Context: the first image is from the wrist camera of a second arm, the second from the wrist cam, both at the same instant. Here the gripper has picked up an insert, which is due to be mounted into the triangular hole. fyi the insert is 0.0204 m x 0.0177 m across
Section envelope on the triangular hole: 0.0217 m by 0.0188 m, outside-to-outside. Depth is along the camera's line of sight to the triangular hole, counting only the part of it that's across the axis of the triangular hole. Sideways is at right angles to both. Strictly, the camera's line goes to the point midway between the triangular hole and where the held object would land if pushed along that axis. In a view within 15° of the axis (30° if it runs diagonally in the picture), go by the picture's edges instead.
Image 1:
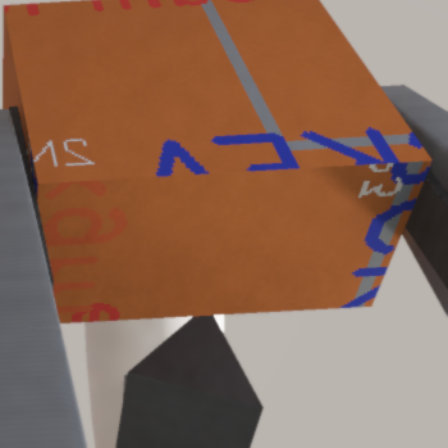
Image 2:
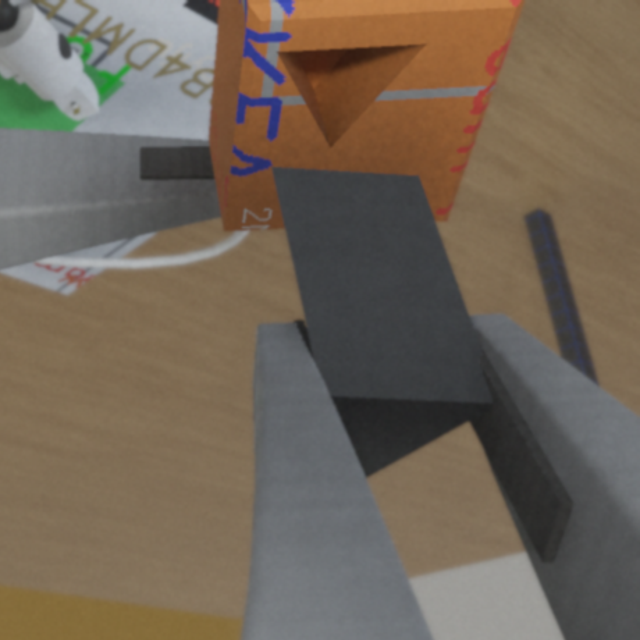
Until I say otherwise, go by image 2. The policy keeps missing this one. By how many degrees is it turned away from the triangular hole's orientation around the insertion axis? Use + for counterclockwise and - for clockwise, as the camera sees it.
-8°

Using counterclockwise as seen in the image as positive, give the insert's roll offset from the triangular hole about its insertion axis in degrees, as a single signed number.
-8

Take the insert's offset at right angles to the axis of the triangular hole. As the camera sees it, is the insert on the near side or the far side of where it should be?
the far side

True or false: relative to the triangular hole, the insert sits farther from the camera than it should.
True

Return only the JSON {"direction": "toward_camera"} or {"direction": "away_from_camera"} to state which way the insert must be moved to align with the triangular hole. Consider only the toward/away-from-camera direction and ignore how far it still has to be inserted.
{"direction": "toward_camera"}

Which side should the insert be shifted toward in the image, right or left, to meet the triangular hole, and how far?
Right, 6 mm

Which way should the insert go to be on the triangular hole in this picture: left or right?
right

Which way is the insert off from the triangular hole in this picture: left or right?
left
